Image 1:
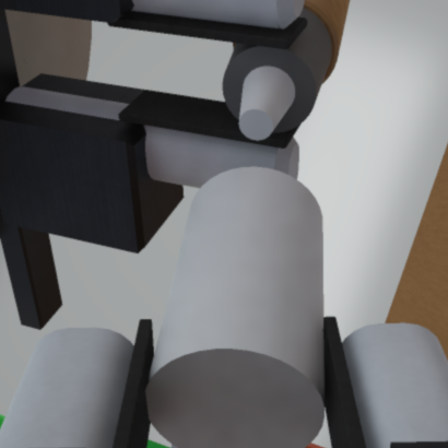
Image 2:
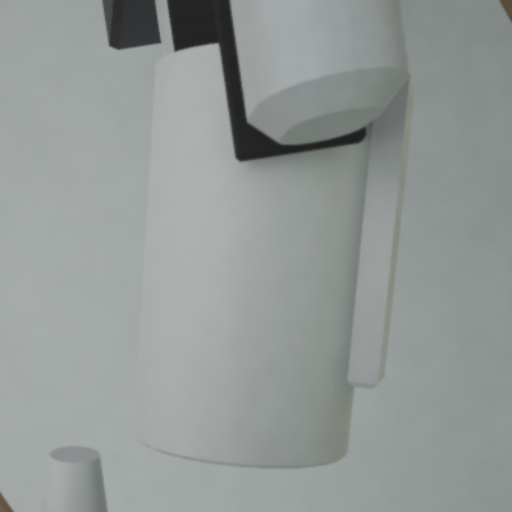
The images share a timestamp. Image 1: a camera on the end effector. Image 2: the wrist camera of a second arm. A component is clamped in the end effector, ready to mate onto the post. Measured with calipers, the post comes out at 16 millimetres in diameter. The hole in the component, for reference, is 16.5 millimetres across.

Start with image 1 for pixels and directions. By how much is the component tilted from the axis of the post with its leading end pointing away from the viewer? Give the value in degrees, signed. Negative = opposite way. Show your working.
If it were straight, the component would be seen about 37° from end-on
It's seen about 38° from end-on
Its tail end leans 38 - 37 = 1° away from the viewer, so its leading end points toward the viewer
Final answer: -1
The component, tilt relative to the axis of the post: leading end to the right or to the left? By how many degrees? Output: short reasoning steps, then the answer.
Leading end at (255, 221)
30 mm back along its center line: (237, 383)
If it were straight, that would be at (209, 373)
The difference has a component of 29.7 px to the right
At about 8.82 px/mm, that's 29.7 / 8.82 = 3.4 mm
Its tail end leans asin(3.4 / 30) = 7° that way, so its leading end points to the left
Final answer: left, 7°
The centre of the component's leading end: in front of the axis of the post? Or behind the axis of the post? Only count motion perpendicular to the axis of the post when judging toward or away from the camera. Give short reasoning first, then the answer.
Image 1: leading end at (255, 221), post at (256, 124)
Image 2: leading end at (238, 442), post at (74, 454)
Let g be the gap along the axis, d the offset away from image 1's camera, and s the offset to the right in image 1
s ≈ 4.4 mm
In image 1 it looks 13.3 mm out along the axis: 0.49 g + 0.87 d - 0.04 s = 13.3
In image 2 it looks 1.2 mm out along the axis: 0.94 g - 0.09 d + 0.32 s = 1.2
Solving: g = 1.2 mm, d = 14.8 mm
Final answer: behind
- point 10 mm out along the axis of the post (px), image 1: (242, 161)
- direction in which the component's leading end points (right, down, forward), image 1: [0.07, -0.58, 0.81]
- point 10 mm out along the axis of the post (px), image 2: (75, 350)
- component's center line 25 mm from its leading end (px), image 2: (259, 171)
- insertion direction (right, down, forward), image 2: [-0.01, 0.97, 0.26]
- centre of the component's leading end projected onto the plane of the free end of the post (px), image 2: (237, 454)
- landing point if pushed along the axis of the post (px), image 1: (257, 216)
